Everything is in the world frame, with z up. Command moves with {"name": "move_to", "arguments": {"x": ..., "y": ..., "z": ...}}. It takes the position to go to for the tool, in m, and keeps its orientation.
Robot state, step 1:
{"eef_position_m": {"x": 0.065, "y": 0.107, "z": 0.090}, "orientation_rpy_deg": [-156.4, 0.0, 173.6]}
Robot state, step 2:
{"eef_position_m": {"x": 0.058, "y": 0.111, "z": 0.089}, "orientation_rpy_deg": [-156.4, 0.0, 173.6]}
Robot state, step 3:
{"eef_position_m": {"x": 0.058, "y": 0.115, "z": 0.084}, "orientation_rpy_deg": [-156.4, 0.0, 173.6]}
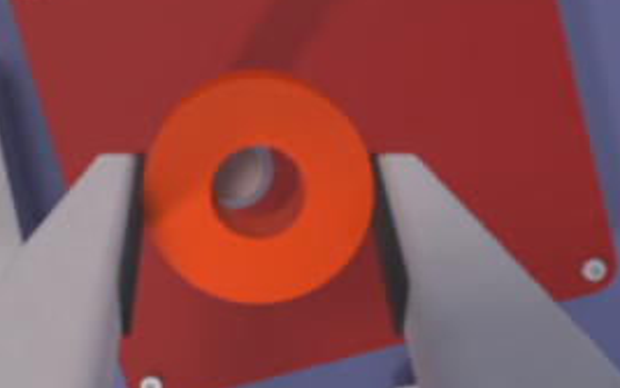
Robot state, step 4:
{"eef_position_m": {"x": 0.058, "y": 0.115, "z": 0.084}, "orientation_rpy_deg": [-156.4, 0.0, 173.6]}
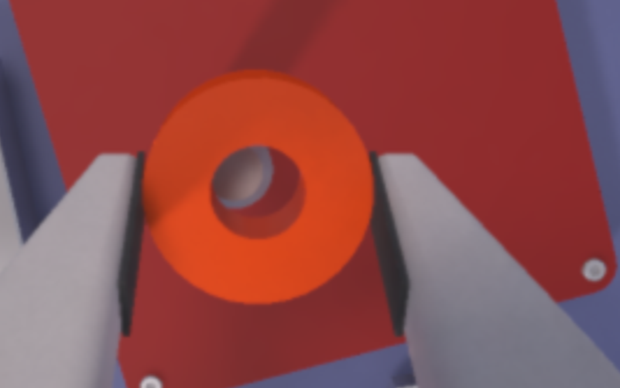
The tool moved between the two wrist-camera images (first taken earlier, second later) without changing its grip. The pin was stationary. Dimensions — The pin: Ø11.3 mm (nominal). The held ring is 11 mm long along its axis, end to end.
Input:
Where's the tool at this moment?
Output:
{"x": 0.058, "y": 0.115, "z": 0.084}
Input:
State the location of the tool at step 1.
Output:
{"x": 0.065, "y": 0.107, "z": 0.090}
